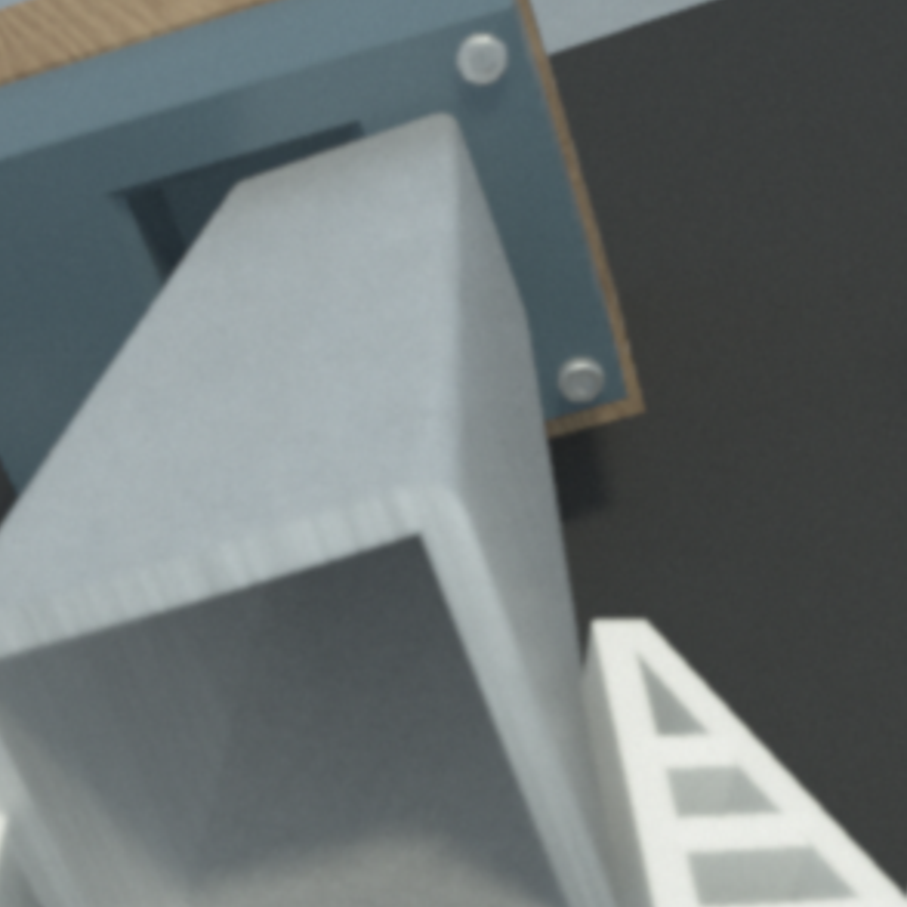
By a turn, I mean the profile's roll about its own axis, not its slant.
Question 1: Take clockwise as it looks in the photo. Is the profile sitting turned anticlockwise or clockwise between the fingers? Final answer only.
anticlockwise

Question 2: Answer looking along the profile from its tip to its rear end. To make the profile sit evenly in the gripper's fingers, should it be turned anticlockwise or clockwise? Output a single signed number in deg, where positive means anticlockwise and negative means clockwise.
21
